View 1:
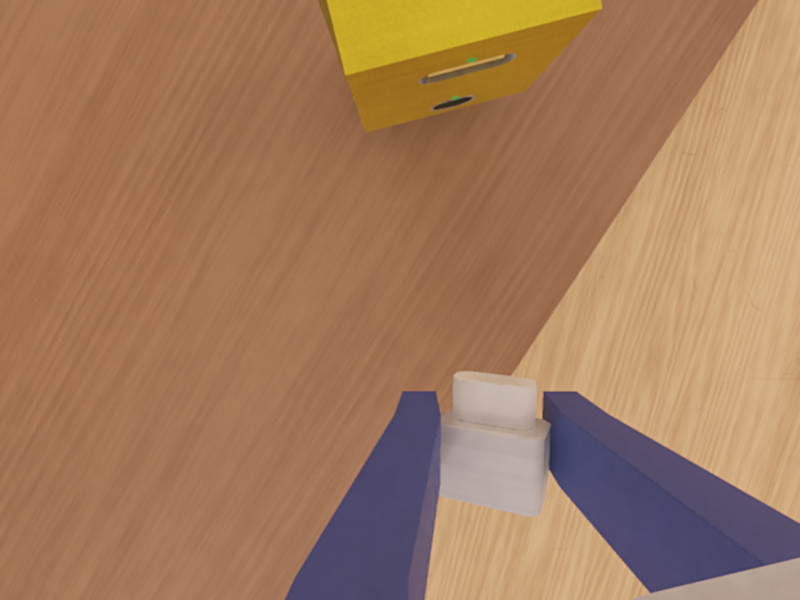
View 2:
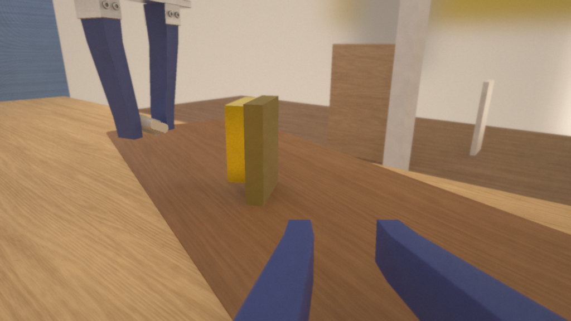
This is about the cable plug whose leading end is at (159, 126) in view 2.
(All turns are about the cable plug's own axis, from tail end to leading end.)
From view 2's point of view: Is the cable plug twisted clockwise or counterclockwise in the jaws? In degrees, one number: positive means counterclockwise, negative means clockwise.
-24
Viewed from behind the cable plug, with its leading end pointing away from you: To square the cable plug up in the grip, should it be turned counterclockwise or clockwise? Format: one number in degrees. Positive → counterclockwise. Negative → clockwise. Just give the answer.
-24
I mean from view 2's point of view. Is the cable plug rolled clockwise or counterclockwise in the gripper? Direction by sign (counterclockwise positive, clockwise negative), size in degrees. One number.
-24
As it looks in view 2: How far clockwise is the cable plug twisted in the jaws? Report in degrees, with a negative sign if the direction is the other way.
24
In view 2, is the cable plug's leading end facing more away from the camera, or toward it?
Toward
